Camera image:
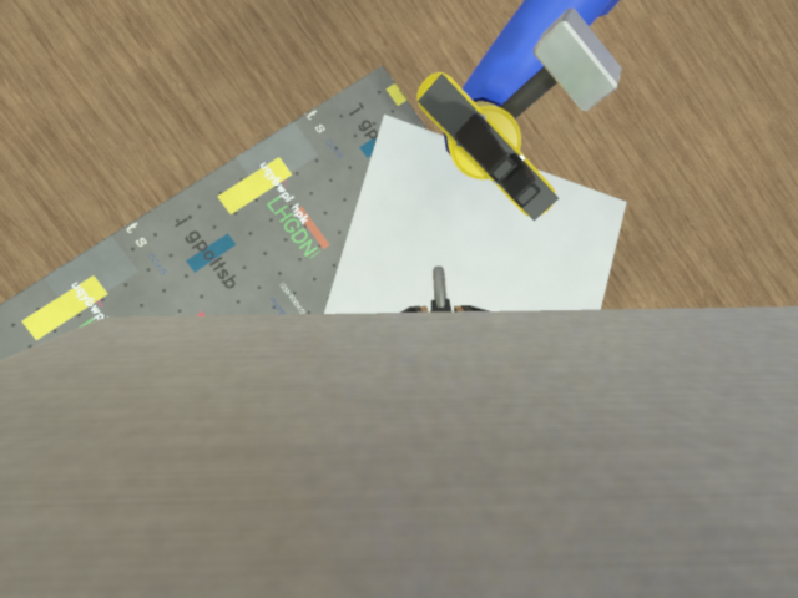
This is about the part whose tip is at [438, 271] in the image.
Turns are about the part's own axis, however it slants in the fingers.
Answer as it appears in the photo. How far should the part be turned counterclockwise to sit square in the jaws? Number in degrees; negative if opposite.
-9

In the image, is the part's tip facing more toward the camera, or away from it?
Away

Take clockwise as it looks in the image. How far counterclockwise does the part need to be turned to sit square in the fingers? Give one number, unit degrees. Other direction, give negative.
-9
